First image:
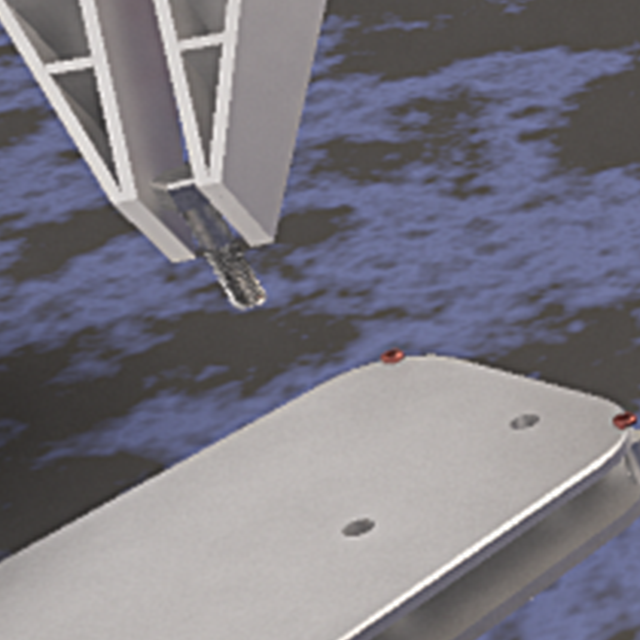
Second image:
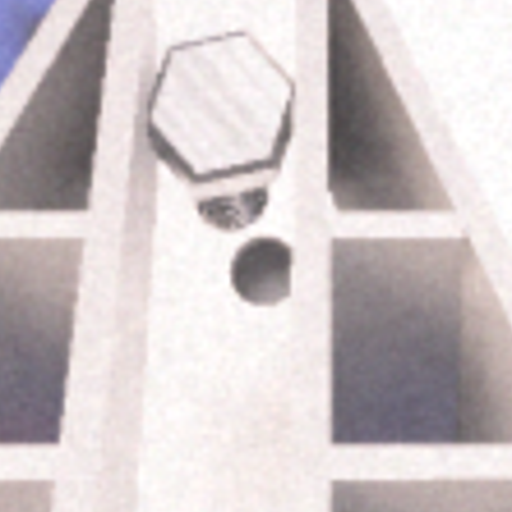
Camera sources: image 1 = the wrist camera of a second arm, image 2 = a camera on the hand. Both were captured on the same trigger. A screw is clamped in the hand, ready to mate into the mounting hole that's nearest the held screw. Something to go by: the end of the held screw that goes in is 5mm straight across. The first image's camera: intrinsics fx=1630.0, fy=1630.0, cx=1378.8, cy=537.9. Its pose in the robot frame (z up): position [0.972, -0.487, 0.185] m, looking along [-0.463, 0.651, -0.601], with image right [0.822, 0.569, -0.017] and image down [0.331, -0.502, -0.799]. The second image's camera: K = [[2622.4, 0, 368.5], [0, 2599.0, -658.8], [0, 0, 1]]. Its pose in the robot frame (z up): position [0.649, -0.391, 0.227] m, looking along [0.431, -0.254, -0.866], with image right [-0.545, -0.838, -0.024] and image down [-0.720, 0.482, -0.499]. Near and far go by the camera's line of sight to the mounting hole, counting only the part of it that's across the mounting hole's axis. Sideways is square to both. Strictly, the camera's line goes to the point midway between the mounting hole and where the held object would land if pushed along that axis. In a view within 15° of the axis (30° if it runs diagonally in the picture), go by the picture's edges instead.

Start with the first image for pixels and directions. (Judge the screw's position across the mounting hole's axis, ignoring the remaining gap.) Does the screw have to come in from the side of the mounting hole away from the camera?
Yes

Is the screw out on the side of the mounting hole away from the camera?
Yes

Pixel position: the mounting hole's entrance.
(358, 527)

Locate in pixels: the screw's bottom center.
(250, 301)

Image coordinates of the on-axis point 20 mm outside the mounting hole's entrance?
(312, 433)

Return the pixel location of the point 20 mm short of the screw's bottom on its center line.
(188, 188)

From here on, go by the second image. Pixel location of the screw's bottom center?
(230, 193)

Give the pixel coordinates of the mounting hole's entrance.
(264, 270)

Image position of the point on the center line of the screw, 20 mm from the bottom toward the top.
(222, 114)

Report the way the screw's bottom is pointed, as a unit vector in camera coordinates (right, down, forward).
[-0.02, 0.50, 0.86]

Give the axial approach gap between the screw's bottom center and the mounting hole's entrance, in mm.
43.7 mm

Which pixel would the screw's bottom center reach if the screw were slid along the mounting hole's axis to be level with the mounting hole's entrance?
(270, 315)

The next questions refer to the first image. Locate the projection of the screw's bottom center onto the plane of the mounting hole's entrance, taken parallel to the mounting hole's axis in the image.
(356, 518)

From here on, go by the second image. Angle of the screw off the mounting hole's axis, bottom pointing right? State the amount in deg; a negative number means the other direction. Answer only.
-3

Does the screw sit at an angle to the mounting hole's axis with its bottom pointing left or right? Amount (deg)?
Left, 3°
